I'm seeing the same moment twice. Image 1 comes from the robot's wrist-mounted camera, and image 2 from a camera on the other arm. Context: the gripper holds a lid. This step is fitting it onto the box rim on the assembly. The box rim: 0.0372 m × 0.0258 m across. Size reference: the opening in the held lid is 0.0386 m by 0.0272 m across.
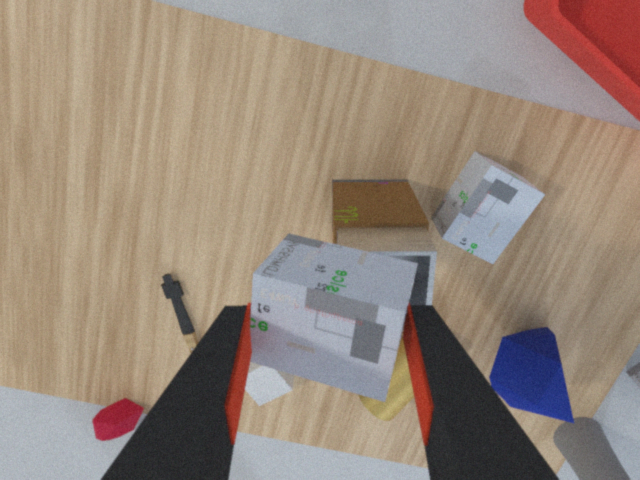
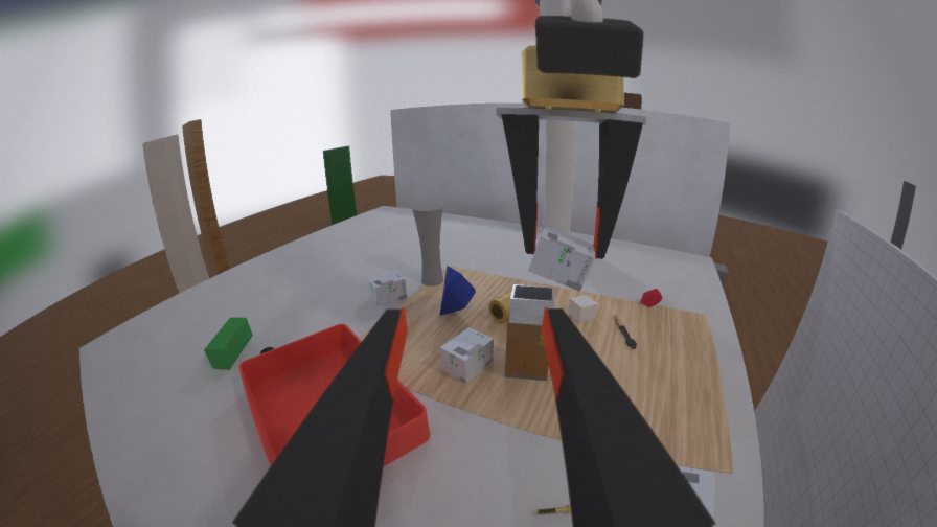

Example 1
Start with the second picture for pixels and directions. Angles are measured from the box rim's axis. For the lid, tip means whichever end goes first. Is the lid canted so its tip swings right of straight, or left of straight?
Left
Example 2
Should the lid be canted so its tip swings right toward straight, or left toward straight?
Right
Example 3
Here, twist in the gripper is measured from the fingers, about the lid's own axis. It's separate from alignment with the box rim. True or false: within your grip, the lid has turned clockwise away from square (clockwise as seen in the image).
True
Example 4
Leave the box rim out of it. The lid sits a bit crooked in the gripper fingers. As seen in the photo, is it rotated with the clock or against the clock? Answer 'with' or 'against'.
with
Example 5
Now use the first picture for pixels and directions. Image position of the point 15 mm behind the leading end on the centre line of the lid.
(333, 312)
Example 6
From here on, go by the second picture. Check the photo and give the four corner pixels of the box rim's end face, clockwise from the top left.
(513, 284), (554, 287), (555, 302), (510, 298)
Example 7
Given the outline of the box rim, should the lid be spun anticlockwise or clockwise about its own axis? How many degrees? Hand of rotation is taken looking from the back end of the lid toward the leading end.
7 degrees anticlockwise
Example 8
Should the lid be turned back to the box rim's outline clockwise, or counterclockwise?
counterclockwise
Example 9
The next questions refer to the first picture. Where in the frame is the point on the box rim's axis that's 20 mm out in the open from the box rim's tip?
(392, 309)
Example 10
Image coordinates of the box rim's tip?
(386, 281)
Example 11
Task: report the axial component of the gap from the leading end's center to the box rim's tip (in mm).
25
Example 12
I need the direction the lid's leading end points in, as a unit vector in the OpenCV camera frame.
[0.29, -0.40, 0.87]
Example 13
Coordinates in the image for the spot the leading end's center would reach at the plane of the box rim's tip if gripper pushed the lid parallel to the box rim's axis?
(342, 255)
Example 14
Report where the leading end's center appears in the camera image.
(345, 288)
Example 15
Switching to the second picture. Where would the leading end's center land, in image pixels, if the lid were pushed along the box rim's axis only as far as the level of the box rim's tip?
(553, 300)
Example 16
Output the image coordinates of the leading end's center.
(556, 273)
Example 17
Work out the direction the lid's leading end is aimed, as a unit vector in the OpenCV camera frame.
[-0.25, 0.86, 0.45]
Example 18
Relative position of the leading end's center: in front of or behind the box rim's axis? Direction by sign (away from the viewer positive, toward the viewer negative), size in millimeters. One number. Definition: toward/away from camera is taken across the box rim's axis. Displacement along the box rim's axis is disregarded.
-11
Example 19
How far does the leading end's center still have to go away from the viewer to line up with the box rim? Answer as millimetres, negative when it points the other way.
11
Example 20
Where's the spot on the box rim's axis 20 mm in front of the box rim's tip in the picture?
(534, 271)
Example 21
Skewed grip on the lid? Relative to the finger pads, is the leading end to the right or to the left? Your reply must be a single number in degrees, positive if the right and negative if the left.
-16
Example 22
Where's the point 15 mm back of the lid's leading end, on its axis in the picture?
(562, 257)
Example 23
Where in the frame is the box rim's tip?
(533, 292)
